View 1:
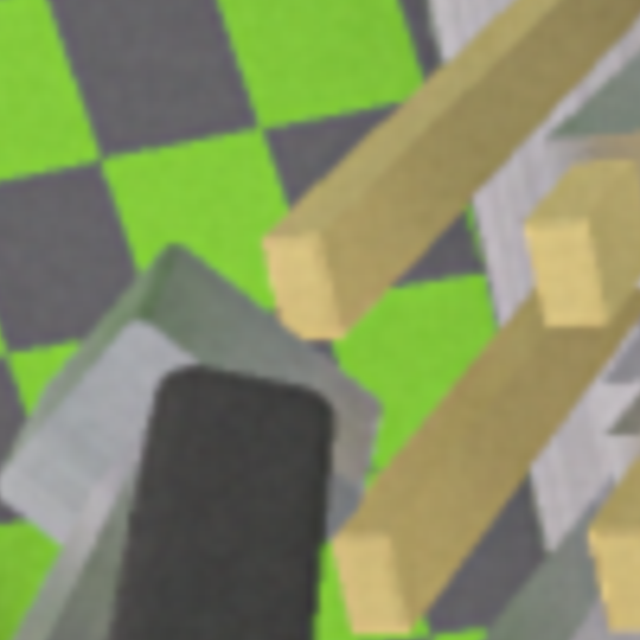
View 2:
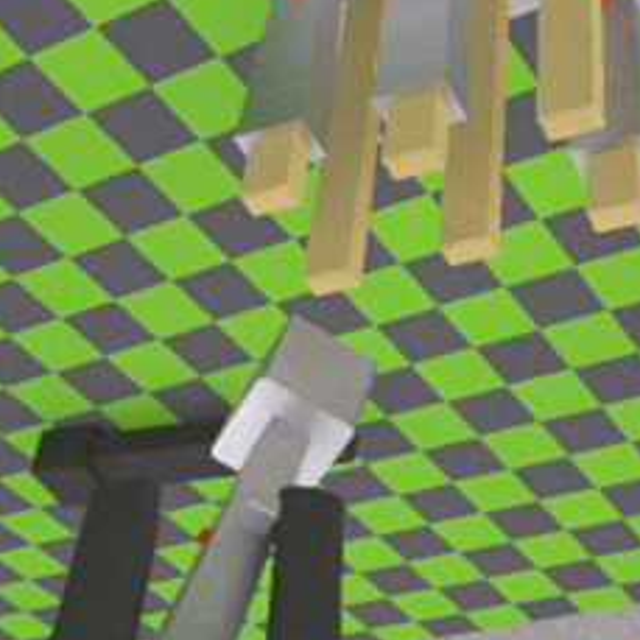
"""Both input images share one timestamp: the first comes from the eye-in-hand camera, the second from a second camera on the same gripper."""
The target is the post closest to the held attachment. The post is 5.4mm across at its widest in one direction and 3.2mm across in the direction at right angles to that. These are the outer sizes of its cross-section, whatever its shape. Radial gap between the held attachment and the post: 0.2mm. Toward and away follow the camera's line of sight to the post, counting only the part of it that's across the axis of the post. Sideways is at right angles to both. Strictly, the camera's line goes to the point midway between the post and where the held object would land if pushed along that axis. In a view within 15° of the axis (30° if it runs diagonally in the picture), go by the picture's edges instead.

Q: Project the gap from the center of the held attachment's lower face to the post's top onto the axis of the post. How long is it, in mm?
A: 12.6 mm
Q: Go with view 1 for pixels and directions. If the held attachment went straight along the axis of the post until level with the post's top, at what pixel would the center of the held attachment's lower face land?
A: [322, 288]
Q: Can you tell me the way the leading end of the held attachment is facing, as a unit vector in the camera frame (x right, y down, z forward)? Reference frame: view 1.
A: [0.05, -0.22, 0.98]
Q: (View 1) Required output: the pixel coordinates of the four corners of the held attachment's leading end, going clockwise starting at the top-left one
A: [174, 233], [390, 404], [249, 564], [35, 397]
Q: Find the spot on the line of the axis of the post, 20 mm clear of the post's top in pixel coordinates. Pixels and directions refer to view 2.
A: [307, 445]
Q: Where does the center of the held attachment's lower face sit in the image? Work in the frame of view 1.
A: [212, 400]
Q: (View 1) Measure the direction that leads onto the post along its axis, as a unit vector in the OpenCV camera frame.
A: [0.34, -0.28, 0.90]
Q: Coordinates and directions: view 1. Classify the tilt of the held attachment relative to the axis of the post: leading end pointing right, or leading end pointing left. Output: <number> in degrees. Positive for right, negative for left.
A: -9
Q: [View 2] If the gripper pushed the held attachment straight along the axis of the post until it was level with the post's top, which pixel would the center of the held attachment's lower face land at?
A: [324, 277]
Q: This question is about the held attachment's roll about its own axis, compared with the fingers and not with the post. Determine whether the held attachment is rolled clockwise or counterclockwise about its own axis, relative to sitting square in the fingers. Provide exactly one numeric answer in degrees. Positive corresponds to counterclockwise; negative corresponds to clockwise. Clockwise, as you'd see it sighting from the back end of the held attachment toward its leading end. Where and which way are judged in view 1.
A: -25
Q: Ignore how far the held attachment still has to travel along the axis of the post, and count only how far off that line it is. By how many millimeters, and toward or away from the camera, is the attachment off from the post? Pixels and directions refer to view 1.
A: 1.0 mm toward the camera.
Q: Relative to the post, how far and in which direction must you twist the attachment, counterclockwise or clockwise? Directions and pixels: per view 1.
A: Twist it 39° clockwise.
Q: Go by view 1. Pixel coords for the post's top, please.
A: [299, 291]
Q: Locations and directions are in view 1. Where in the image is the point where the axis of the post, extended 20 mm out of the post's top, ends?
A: [114, 478]
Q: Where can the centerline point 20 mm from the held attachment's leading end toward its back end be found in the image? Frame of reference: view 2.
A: [248, 516]
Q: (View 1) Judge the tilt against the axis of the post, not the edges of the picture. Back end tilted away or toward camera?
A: toward
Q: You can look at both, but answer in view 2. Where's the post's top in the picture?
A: [330, 284]
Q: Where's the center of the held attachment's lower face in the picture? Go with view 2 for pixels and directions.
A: [310, 375]
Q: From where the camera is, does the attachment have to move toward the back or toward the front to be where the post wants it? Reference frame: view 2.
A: back
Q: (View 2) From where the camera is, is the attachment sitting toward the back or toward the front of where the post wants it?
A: front
